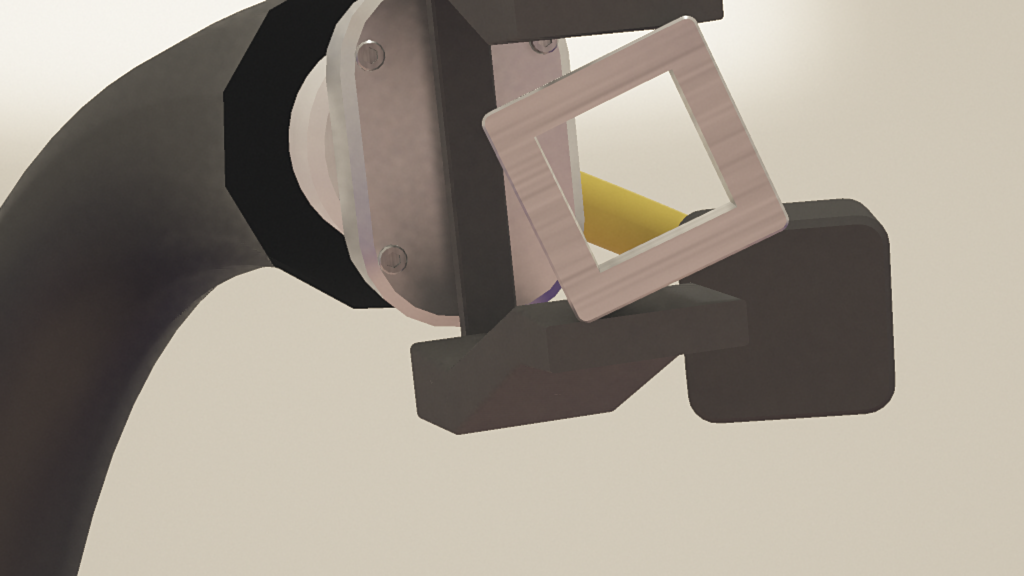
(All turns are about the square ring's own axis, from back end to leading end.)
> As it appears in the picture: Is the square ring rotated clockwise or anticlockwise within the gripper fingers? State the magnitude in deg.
Anticlockwise, 21 degrees
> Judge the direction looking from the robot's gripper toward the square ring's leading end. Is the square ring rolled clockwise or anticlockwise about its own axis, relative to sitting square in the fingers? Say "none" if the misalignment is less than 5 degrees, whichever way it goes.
Clockwise
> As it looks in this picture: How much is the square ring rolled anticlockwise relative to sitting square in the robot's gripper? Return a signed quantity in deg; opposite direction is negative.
+21
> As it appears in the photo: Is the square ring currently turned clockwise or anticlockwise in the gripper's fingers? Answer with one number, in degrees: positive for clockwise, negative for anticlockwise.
-21
